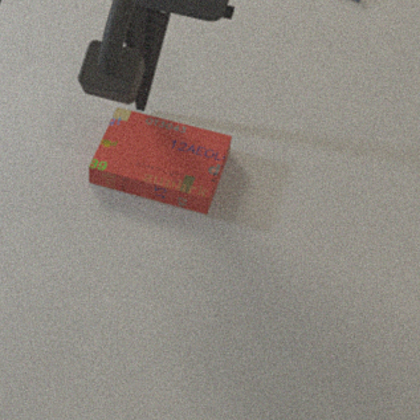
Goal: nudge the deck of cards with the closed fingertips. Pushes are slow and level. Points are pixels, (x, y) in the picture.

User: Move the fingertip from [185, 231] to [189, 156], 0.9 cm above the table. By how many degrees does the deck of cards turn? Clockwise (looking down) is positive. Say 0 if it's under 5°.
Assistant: -32
